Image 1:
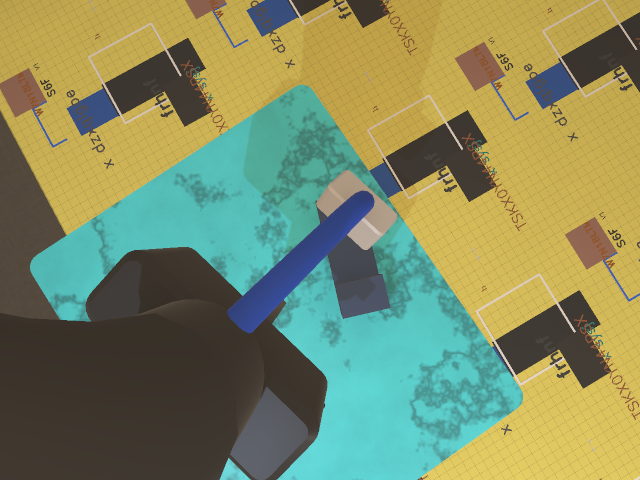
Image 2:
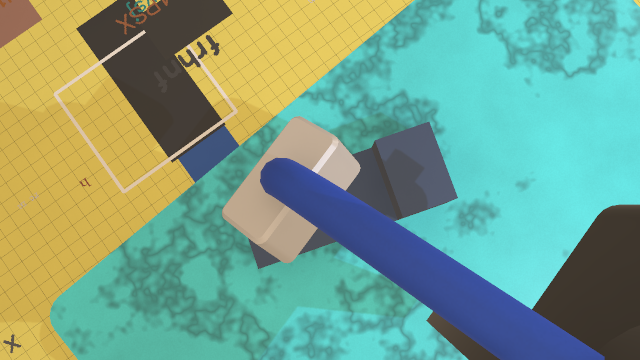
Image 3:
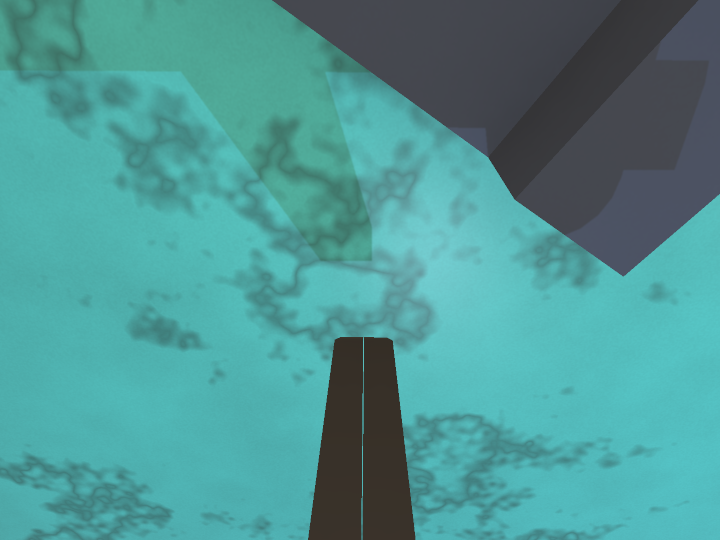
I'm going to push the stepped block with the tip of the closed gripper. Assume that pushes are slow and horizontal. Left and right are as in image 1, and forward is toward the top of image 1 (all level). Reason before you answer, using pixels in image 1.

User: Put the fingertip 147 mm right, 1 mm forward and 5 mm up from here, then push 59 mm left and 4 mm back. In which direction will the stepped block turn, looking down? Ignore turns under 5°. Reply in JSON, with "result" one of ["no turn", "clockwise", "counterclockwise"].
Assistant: Center of mass: (353, 266)
Path: (445, 300) to (377, 304)
Looking along the push, its line passes 35 mm left of the center of mass.
Pushing on the left turns it clockwise.
Answer: {"result": "clockwise"}
